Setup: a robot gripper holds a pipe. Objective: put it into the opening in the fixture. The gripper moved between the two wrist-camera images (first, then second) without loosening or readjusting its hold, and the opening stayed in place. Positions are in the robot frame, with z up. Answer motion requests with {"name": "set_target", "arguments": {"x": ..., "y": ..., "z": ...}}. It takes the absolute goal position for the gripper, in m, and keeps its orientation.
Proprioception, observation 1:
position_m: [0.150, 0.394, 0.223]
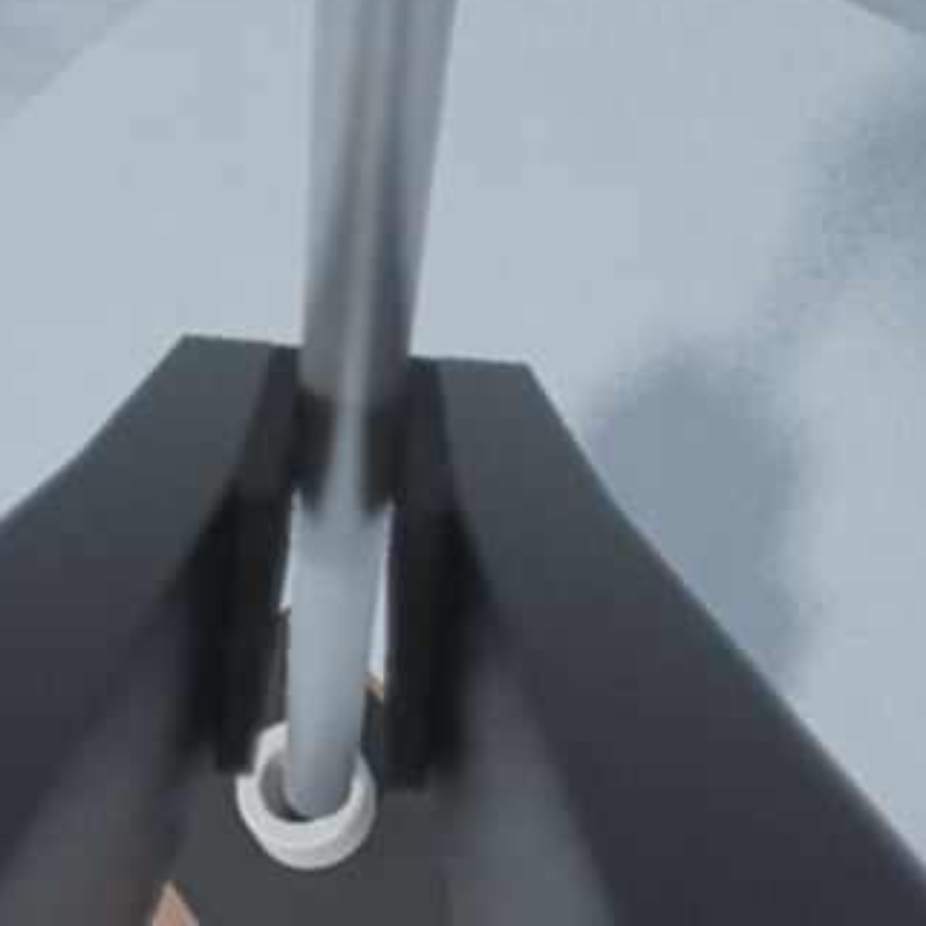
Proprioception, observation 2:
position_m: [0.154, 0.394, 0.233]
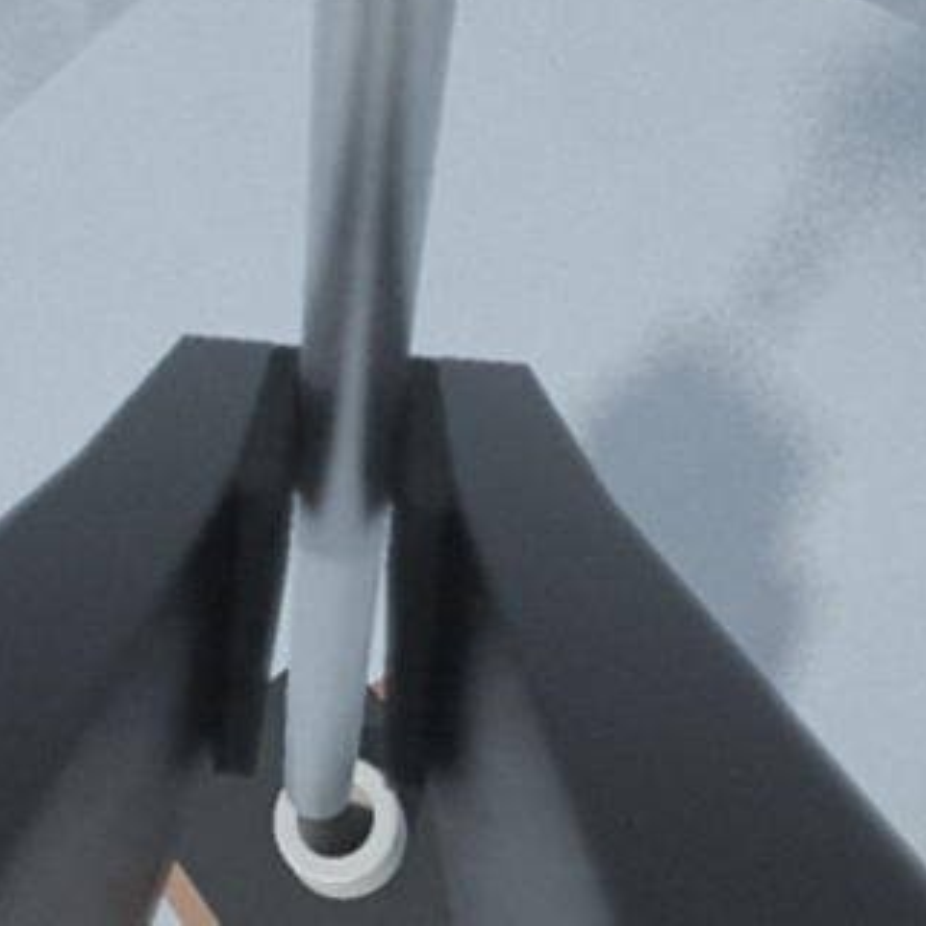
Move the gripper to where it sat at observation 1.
{"name": "set_target", "arguments": {"x": 0.150, "y": 0.394, "z": 0.223}}
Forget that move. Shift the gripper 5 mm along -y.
{"name": "set_target", "arguments": {"x": 0.154, "y": 0.389, "z": 0.233}}
